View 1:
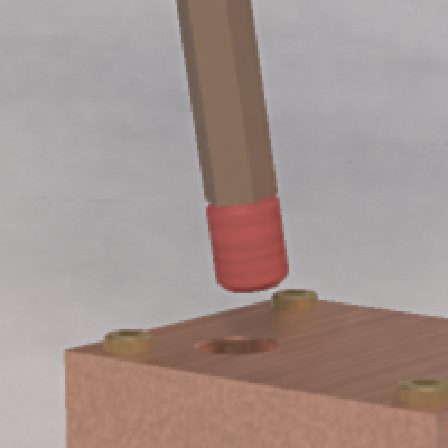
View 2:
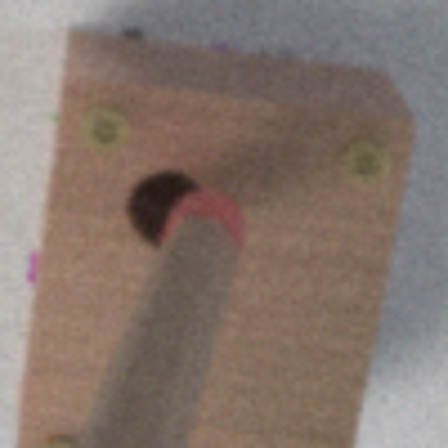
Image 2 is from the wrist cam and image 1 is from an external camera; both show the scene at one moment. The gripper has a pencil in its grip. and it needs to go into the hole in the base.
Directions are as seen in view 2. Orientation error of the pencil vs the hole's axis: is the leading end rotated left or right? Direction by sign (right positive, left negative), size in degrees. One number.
8
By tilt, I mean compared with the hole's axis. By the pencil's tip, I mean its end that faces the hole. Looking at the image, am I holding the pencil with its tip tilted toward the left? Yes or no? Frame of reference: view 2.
No
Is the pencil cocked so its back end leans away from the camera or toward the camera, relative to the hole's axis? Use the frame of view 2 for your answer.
Toward
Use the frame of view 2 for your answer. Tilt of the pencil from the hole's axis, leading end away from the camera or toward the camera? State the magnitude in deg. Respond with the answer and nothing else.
4° away
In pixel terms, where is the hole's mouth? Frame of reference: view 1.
[237, 345]
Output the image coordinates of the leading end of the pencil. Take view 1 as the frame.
[253, 284]
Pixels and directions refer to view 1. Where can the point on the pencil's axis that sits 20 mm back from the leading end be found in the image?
[231, 123]
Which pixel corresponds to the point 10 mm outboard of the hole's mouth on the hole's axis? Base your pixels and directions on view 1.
[236, 262]
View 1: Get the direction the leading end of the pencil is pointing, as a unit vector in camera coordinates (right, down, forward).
[0.15, 0.95, 0.27]
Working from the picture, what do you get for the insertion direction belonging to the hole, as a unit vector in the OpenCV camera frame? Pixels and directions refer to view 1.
[0.02, 0.98, 0.18]
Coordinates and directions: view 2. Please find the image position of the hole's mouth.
[168, 209]
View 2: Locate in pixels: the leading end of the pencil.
[208, 224]
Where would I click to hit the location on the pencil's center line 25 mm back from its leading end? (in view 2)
[186, 289]
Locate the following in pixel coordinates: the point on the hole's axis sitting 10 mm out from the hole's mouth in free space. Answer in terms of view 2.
[171, 237]
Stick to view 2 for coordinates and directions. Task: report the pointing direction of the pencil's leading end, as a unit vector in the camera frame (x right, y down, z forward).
[0.15, -0.19, 0.97]
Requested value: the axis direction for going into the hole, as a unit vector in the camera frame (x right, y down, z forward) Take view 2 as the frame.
[0.00, -0.24, 0.97]
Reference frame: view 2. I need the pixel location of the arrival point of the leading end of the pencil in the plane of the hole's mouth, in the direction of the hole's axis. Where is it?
[205, 206]
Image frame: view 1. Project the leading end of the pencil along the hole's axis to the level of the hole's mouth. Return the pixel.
[254, 338]
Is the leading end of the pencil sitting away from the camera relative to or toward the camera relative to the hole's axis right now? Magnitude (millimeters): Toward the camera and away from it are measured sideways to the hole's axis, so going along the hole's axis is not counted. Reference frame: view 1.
4.0 mm away
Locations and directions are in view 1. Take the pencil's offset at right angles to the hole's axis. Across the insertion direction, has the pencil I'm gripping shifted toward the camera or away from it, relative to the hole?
It has shifted away from the camera.
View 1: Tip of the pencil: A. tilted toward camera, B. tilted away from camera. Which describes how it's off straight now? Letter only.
B
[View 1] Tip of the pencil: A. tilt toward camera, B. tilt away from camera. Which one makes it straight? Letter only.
A
